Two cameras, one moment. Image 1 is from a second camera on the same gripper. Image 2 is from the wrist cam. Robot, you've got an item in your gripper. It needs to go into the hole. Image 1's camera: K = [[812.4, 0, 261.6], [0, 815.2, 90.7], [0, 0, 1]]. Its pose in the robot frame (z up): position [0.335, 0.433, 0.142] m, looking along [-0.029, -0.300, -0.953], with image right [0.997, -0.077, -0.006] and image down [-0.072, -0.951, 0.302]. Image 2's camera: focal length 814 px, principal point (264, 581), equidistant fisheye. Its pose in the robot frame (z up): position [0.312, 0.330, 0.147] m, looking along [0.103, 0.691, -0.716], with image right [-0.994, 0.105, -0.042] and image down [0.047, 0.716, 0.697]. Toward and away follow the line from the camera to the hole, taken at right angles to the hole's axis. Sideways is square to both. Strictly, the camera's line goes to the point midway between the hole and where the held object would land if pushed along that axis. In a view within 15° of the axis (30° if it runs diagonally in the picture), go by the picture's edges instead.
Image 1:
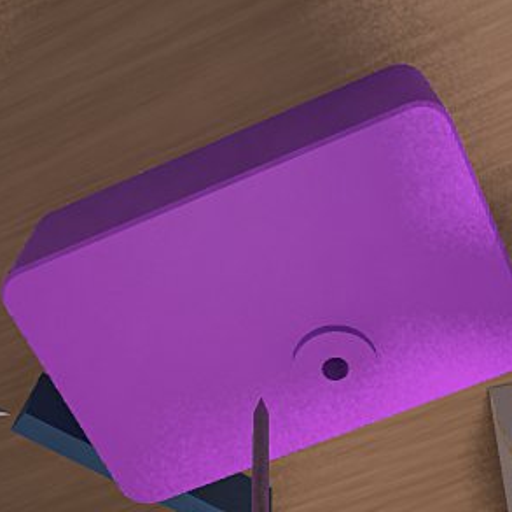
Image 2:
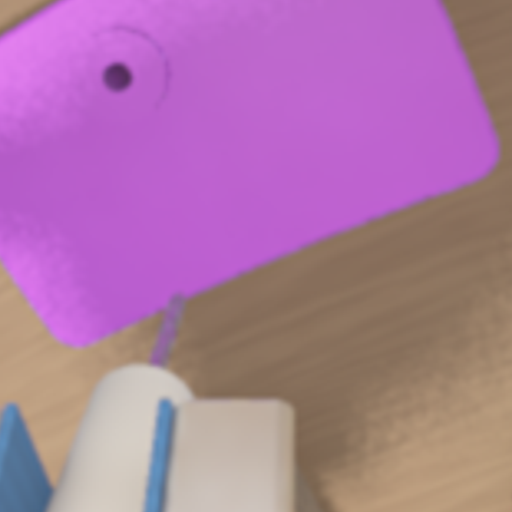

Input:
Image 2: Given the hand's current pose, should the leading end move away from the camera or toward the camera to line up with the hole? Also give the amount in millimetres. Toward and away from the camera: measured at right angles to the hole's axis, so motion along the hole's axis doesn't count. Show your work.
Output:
Image 2: leading end at (180, 291), hole at (117, 77)
Image 1: leading end at (261, 399), hole at (335, 369)
Let g be the gap along the axis, d the offset away from image 2's camera, and s the offset to the right in image 2
s ≈ 22.6 mm
In image 2 it looks 9.8 mm out along the axis: 0.25 g + 0.91 d - 0.34 s = 9.8
In image 1 it looks 2.5 mm out along the axis: 0.6 g - 0.58 d - 0.56 s = 2.5
Solving: g = 34.6 mm, d = 9.7 mm
Answer: Toward, 9.7 mm
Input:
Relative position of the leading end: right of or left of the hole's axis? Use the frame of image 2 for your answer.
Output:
Right
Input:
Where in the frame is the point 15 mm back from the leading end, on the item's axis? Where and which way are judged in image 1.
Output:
(260, 493)
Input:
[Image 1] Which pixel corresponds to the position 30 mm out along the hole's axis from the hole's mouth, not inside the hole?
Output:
(353, 507)
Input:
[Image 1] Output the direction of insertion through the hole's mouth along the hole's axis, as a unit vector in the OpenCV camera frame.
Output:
[0.01, -0.30, 0.95]
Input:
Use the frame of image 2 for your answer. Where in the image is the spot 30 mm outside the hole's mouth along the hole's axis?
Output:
(64, 118)
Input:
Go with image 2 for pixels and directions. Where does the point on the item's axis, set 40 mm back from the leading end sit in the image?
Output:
(116, 503)
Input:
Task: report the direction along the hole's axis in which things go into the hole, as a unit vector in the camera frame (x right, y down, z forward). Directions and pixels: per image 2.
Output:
[0.04, -0.70, 0.72]
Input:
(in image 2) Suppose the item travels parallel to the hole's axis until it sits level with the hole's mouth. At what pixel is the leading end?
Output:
(210, 203)
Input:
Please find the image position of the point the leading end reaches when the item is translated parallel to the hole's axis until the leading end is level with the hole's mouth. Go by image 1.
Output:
(262, 258)
